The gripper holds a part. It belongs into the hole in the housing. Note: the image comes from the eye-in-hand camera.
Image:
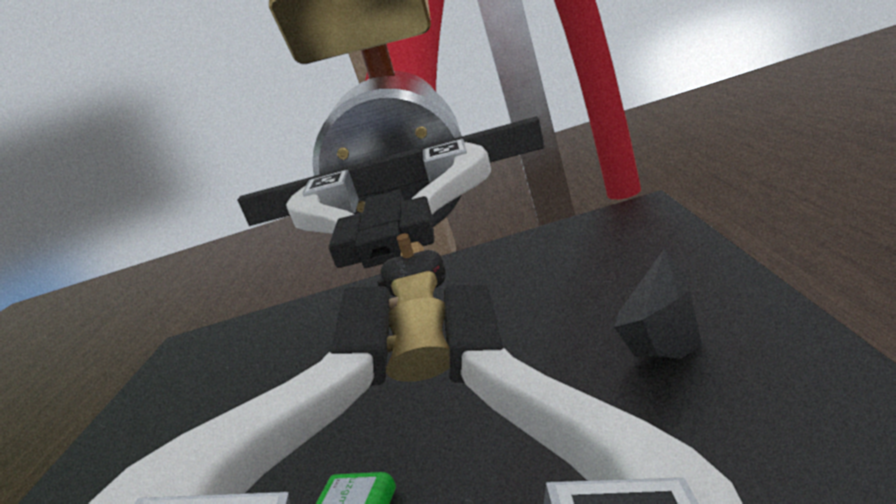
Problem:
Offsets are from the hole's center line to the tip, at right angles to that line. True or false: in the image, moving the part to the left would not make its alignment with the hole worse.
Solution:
True

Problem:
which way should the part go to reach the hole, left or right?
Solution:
left

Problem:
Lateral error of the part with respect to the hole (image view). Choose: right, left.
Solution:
Right

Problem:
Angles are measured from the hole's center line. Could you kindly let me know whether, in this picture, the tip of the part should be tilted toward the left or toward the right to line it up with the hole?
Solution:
The tip should be tilted toward the right.

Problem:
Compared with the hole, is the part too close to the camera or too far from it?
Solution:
Too close

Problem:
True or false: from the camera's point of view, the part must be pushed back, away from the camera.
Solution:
True

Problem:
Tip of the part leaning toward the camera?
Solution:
Yes

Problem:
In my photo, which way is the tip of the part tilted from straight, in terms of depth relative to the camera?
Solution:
Toward the camera
